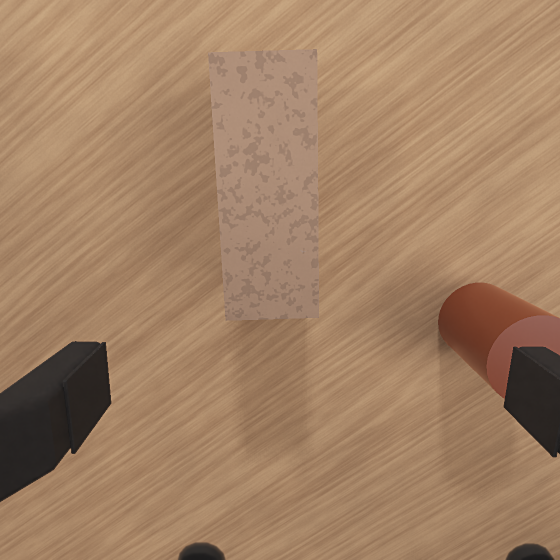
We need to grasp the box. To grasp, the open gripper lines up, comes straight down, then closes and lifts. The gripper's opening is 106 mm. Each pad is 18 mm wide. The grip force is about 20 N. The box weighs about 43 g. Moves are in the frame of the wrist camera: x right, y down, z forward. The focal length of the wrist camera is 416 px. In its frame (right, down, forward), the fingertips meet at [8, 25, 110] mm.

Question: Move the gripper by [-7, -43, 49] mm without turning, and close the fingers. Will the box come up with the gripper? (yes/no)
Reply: yes
